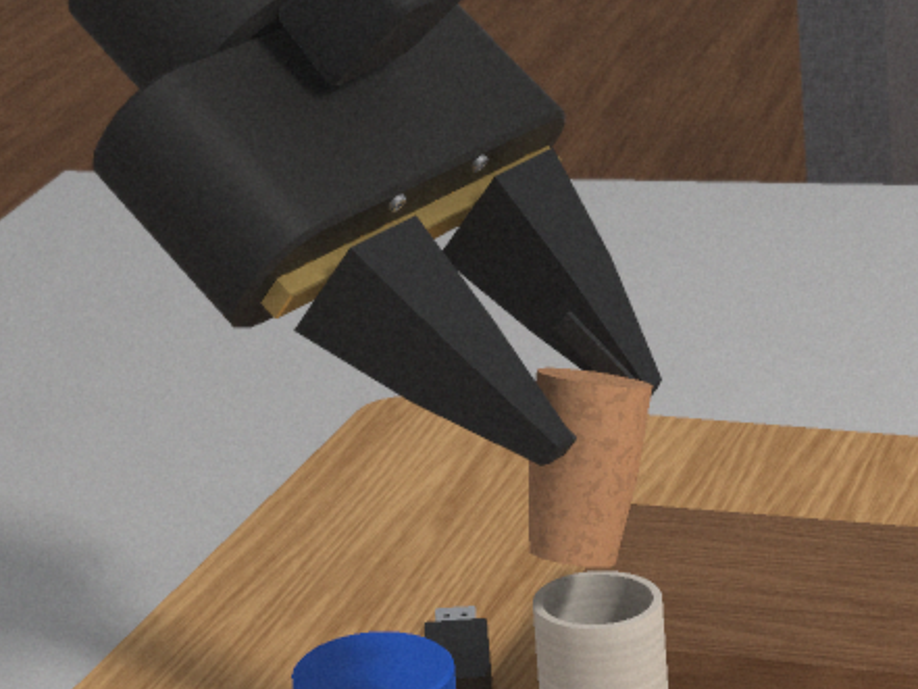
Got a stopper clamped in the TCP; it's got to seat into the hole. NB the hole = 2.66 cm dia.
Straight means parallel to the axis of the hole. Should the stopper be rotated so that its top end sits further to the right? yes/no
no

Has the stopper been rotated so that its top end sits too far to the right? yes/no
yes

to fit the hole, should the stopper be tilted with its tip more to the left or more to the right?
right

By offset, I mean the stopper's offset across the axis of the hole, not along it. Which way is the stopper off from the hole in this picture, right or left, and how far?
Left, 5.2 mm

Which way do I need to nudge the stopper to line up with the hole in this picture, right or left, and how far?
Right, 5.2 mm

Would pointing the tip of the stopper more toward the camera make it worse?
Yes

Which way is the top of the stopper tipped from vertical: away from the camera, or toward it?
away
